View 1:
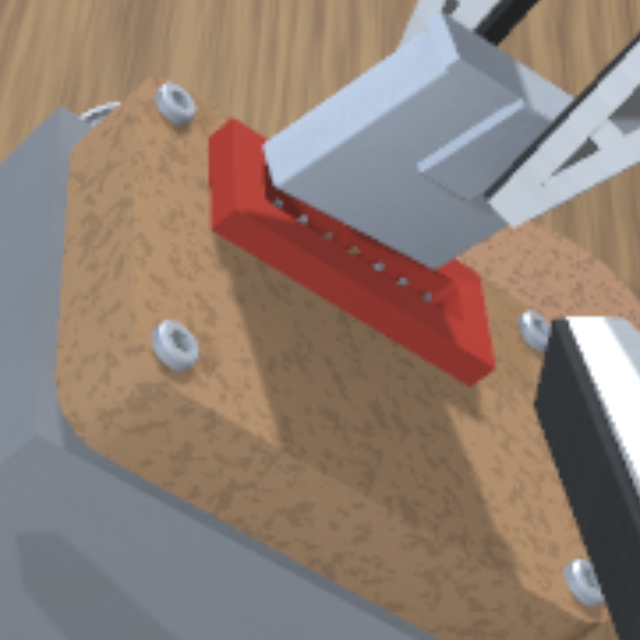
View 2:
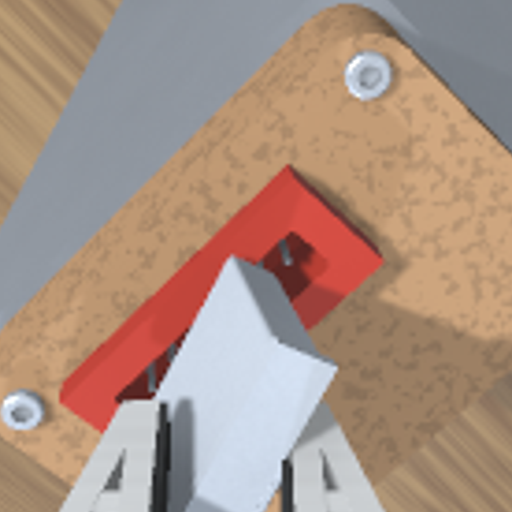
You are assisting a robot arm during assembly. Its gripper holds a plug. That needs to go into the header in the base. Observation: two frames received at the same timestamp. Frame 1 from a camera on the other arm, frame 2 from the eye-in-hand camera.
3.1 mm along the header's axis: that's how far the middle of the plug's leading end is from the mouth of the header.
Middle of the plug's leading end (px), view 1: (350, 210)
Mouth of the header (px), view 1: (364, 243)
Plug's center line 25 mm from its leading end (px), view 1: (517, 100)
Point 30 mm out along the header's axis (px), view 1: (545, 100)
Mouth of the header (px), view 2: (220, 333)
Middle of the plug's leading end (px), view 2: (194, 373)
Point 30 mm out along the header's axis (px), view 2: (247, 475)
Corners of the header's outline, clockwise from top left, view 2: (112, 399), (292, 229), (332, 264), (152, 430)
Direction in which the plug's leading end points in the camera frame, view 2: [-0.19, -0.37, 0.91]
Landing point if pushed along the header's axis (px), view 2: (192, 360)
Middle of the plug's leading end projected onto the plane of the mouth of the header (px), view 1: (333, 224)
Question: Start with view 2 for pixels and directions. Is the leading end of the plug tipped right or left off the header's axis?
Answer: Left
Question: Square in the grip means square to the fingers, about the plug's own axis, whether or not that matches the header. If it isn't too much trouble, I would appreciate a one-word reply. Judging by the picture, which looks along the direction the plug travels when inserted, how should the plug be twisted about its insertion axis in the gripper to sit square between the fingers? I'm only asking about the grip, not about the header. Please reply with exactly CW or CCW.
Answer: CCW
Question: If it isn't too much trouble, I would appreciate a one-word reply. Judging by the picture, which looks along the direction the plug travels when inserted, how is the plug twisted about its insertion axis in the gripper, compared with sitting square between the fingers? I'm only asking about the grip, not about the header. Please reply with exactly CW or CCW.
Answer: CW
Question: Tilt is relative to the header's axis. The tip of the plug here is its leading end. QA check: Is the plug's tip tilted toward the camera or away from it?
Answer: The tip is tilted 5° away from the camera.
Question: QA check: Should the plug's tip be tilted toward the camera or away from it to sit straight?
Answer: The tip should be tilted 5° toward the camera.
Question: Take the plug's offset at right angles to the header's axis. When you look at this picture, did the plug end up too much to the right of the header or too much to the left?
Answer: left
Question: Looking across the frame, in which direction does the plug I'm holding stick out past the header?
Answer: To the left.
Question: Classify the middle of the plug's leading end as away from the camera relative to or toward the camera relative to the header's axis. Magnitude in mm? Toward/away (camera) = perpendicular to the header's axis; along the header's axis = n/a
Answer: Away, 3.3 mm
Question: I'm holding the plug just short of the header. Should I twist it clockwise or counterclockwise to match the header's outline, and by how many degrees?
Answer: Clockwise, 16 degrees.
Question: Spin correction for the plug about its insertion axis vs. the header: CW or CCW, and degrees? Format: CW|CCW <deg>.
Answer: CW 16
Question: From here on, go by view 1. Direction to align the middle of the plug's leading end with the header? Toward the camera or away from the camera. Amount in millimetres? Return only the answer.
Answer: Away, 3.1 mm
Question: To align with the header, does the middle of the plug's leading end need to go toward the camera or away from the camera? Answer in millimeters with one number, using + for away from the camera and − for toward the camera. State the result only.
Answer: 3.1
